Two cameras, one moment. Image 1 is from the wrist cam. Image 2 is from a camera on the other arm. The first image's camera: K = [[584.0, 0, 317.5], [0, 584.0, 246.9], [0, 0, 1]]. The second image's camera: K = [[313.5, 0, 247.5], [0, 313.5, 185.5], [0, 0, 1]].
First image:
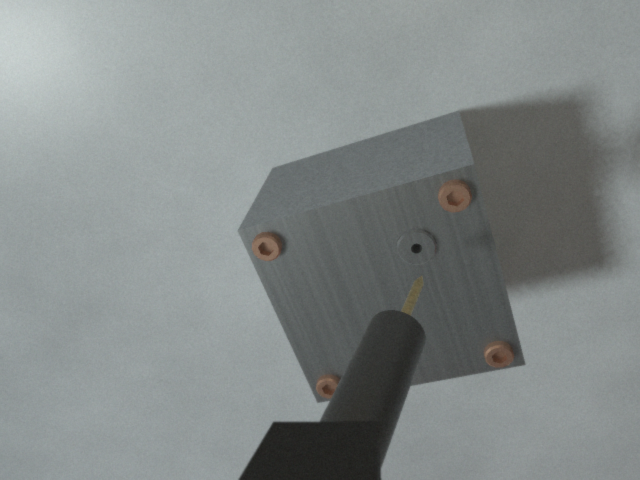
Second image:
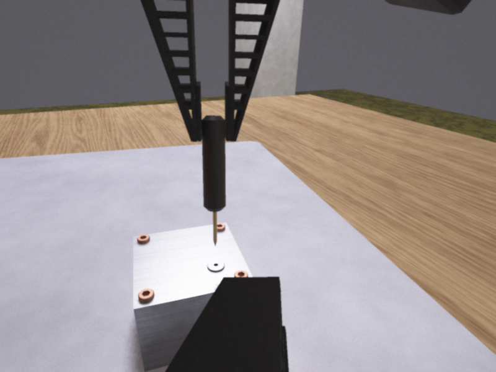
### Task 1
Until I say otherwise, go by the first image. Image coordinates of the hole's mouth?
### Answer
(416, 248)
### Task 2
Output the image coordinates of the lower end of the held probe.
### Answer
(421, 276)
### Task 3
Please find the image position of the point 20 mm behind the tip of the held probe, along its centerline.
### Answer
(397, 333)
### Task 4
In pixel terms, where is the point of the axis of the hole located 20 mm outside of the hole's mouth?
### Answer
(418, 297)
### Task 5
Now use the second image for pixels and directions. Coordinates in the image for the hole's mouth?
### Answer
(215, 264)
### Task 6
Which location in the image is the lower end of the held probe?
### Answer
(215, 246)
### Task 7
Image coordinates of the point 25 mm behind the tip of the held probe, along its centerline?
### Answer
(214, 196)
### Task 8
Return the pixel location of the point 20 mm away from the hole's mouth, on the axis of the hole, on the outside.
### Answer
(215, 231)
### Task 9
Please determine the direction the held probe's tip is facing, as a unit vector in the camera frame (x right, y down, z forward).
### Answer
[-0.01, 0.98, 0.20]
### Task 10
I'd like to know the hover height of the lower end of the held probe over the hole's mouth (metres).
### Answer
0.0118
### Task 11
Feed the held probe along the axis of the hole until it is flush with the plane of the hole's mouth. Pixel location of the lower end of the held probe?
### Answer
(215, 265)
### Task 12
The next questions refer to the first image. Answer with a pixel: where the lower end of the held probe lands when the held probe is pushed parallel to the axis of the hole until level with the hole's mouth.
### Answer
(420, 248)
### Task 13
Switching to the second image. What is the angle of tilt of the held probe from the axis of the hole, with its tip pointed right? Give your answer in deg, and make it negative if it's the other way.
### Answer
0
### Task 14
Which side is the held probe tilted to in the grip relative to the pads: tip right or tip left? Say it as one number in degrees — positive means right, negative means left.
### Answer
0
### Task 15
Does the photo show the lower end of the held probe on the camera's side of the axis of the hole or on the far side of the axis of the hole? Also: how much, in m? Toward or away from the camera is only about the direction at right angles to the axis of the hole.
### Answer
0.0009 m to the camera's side
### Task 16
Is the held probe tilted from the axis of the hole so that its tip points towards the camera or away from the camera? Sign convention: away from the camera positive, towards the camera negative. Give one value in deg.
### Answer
-14
